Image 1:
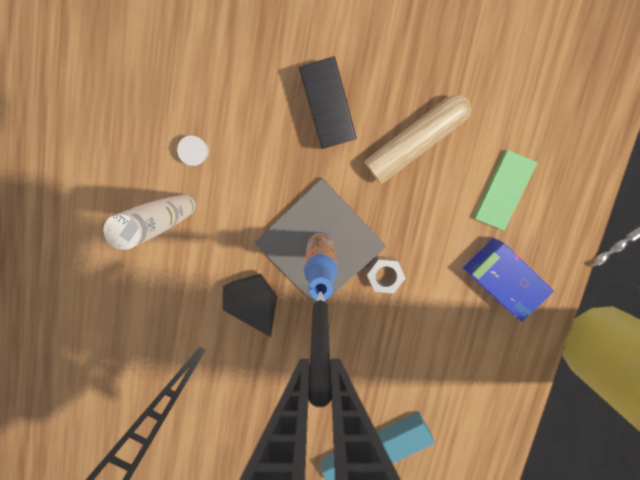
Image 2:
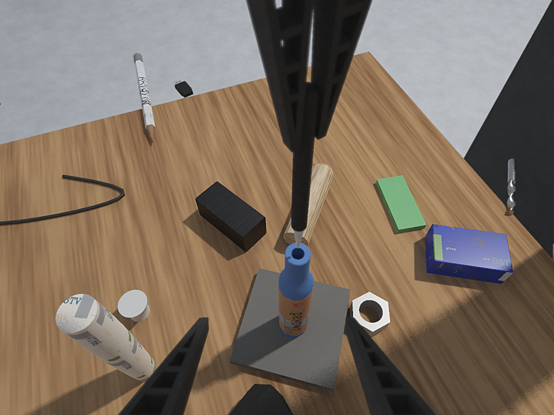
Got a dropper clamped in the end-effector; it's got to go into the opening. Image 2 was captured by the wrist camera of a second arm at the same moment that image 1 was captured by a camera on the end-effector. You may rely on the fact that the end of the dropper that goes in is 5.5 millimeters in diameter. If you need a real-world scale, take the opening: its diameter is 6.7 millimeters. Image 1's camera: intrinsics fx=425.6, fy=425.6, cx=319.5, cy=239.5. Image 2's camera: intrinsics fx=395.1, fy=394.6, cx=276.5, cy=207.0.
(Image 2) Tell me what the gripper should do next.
It's lined up and straight, so guide it straight in.
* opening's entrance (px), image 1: (320, 289)
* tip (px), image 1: (320, 292)
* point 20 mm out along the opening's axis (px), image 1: (320, 302)
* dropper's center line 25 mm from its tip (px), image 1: (320, 310)
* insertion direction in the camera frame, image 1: [0.00, -0.21, 0.98]
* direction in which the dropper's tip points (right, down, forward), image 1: [0.00, -0.21, 0.98]
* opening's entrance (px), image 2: (297, 253)
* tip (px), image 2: (297, 247)
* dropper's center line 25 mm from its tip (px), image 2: (299, 219)
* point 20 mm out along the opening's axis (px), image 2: (299, 232)
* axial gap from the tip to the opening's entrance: 6.3 mm
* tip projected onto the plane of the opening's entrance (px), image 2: (297, 253)
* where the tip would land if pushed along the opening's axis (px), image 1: (320, 288)
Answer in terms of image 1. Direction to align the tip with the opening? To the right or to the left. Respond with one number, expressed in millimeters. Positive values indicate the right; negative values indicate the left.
+0.2
